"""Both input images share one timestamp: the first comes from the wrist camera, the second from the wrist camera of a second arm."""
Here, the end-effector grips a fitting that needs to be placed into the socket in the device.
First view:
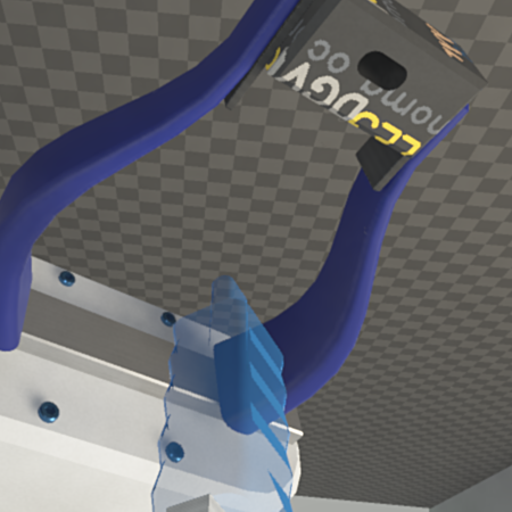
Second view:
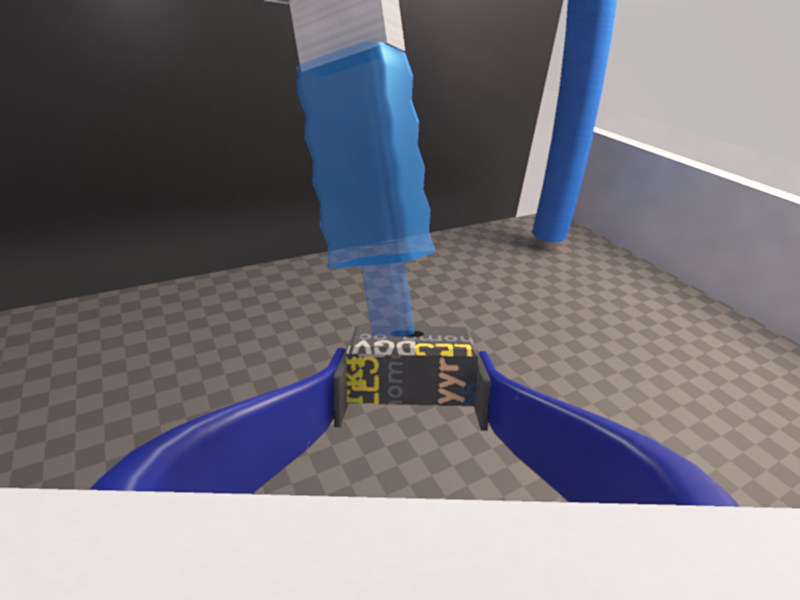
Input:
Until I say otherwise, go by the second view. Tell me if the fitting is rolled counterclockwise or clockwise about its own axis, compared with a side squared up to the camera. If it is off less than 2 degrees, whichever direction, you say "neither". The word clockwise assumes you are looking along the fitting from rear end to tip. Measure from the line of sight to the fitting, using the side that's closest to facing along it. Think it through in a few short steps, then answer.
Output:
Across its tip, its midline runs from [375, 333] to [412, 333]
Square to the camera, that would run from [371, 336] to [414, 330]
So it's rolled about 32° clockwise
Final answer: Clockwise

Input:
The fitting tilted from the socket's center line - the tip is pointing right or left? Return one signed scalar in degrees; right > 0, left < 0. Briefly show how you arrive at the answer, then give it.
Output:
Tip at [393, 333]
50 mm back along its center line: [352, 66]
If it were straight, that would be at [396, 56]
The difference has a component of 45.0 px left
At about 5.75 px/mm, that's 45.0 / 5.75 = 7.8 mm
Its rear end leans asin(7.8 / 50) = 9° that way, so its tip points right
Final answer: +9

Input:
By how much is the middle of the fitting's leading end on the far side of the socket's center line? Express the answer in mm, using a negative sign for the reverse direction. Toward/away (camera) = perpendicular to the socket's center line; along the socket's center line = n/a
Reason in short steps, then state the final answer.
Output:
The second view: tip at [393, 333], socket at [407, 333]
The first view: tip at [229, 292], socket at [382, 71]
Let g be the gap along the axis, d the offset away from the second view's camera, and s the offset to the right in the second view
s ≈ -3.4 mm
In the second view it looks 0.0 mm out along the axis: 0.93 g + 0.36 d = 0.0
In the first view it looks -44.4 mm across the axis (right is positive): 0.9 d + 0.43 s = -44.4
Solving: g = 18.5 mm, d = -47.7 mm
Final answer: -47.7

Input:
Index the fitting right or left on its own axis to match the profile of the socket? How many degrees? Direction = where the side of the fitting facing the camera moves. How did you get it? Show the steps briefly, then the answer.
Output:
Across its tip, its midline runs from [375, 333] to [412, 333]
Matched to the socket, that would run from [372, 336] to [414, 330]
So it's rolled about 26° left
Final answer: Right, 26 degrees

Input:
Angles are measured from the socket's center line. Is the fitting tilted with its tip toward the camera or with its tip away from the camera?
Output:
It's tilted 5° with its tip toward the camera.

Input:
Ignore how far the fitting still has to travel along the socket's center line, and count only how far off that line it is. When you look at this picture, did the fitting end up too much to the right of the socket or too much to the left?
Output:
left

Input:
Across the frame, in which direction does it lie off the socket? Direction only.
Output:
left
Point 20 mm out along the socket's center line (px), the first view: [413, 131]
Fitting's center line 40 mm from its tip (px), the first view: [225, 469]
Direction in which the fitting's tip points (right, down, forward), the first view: [0.05, -0.47, 0.88]
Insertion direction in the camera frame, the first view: [-0.03, -0.61, 0.80]
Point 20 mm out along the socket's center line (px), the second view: [408, 269]
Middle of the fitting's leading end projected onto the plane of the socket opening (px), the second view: [392, 415]
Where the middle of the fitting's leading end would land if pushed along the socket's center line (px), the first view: [224, 229]

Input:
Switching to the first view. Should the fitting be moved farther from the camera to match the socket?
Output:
No
